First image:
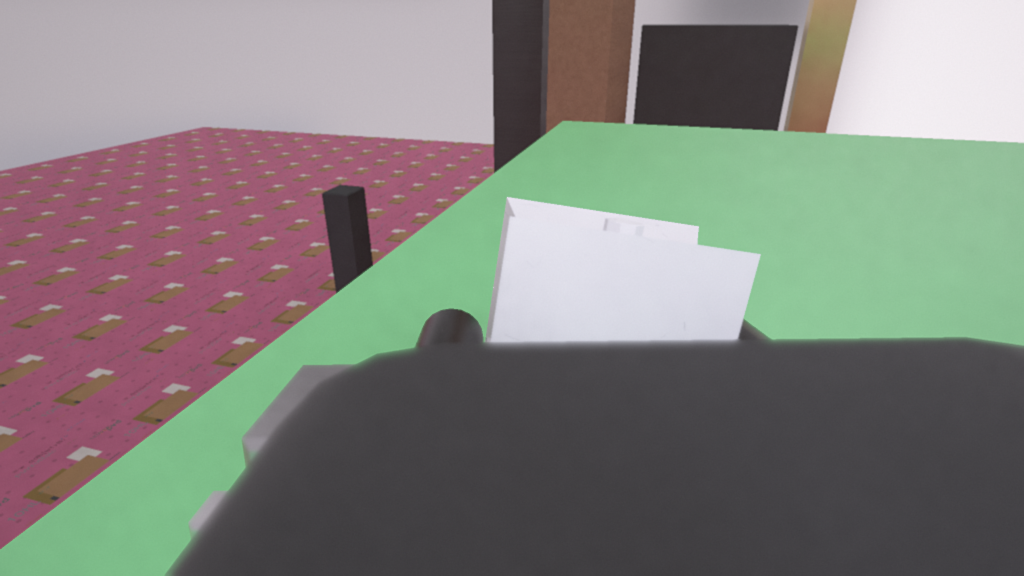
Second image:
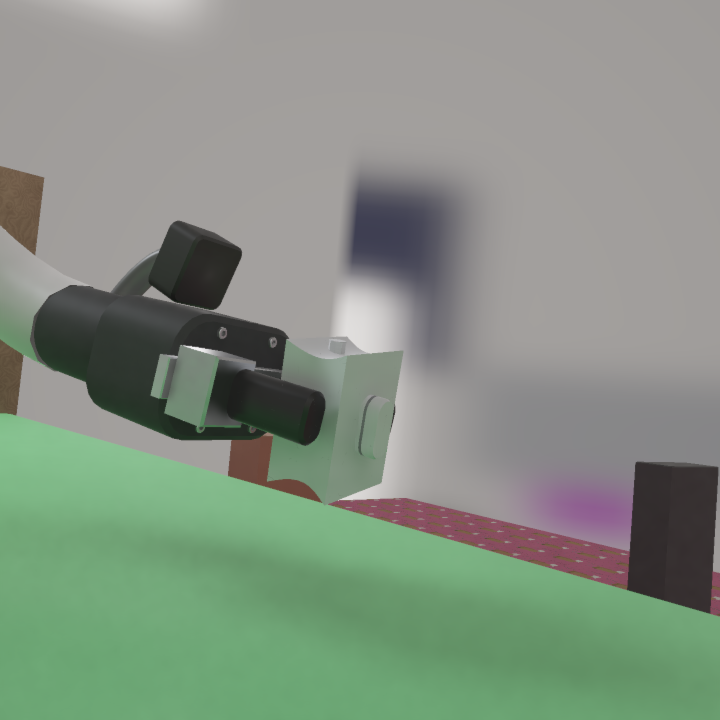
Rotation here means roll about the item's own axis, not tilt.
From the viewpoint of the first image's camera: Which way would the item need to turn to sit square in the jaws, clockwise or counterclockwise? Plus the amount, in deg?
9.0° counterclockwise

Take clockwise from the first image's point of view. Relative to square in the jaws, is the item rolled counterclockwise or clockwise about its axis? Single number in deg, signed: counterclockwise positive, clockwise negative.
-9.0

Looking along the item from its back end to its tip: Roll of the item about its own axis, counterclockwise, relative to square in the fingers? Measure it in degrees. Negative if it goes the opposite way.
-9.0
